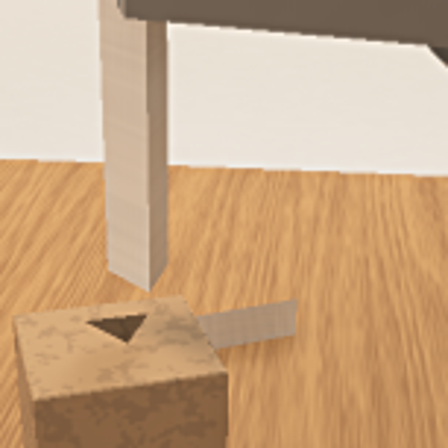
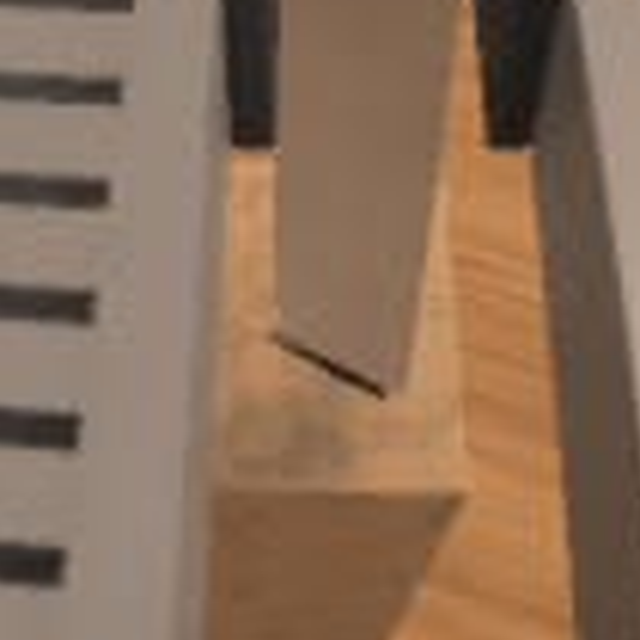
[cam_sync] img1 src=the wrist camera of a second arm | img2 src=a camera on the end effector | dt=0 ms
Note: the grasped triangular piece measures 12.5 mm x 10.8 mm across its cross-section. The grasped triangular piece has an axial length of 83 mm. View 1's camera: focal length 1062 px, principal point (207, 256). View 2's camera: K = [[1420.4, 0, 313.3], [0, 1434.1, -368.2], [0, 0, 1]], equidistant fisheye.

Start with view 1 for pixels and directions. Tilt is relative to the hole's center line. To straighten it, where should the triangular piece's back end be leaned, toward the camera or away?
It should be leaned away from the camera.

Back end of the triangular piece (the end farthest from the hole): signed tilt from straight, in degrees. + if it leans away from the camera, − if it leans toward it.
-4°

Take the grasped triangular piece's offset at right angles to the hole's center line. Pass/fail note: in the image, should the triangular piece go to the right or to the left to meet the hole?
To the left

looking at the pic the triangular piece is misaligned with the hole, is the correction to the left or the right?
to the left

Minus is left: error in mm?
4.7 mm

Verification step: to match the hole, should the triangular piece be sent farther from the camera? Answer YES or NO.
NO

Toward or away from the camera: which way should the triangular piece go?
Toward the camera
